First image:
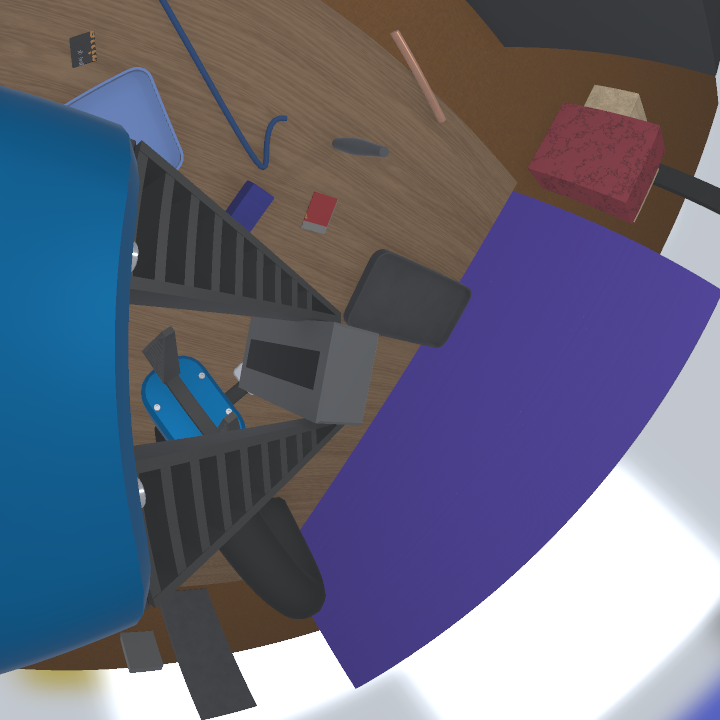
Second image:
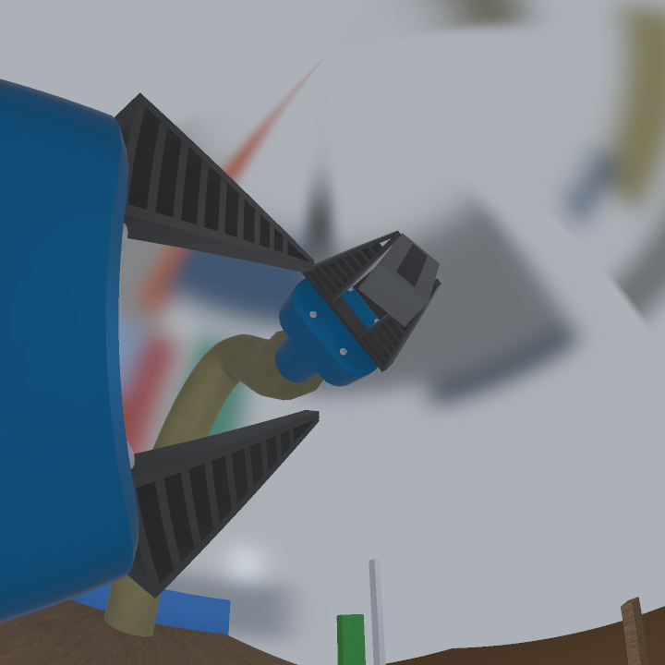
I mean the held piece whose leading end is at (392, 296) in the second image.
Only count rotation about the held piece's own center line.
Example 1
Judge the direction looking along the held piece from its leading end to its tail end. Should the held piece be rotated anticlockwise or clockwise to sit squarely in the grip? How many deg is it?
Clockwise, 8.9°
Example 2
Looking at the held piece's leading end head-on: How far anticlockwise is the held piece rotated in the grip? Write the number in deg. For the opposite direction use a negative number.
8.9
